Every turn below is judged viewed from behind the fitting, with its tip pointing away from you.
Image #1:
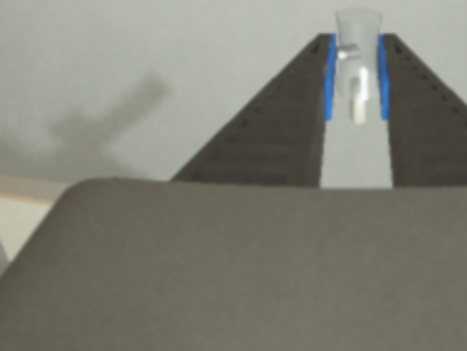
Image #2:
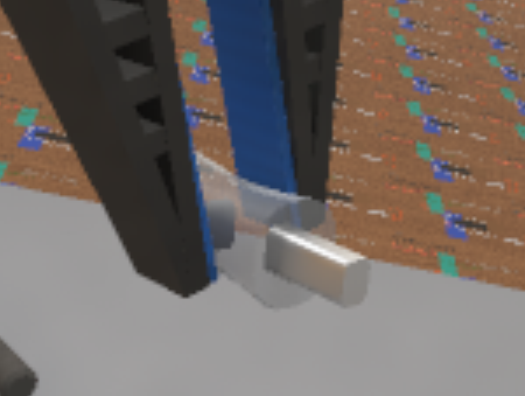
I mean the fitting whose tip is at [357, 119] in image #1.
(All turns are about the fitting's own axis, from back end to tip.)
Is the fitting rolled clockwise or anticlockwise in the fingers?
Anticlockwise
